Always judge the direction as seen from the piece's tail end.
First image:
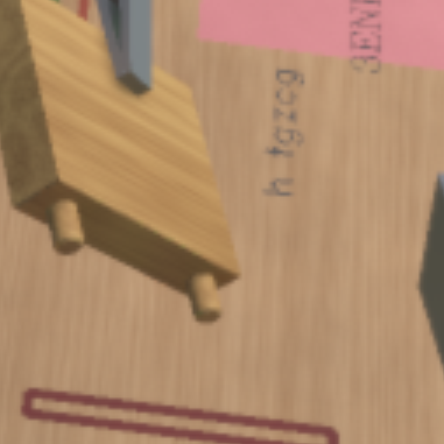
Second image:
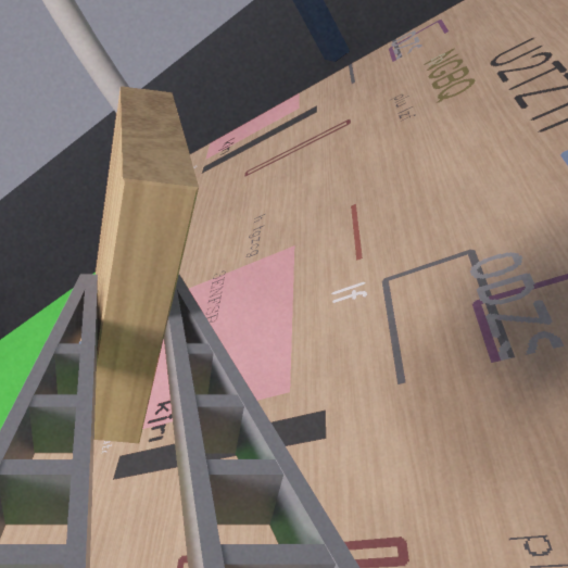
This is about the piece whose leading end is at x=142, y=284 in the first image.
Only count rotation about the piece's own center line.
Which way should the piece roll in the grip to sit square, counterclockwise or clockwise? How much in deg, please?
7 deg counterclockwise
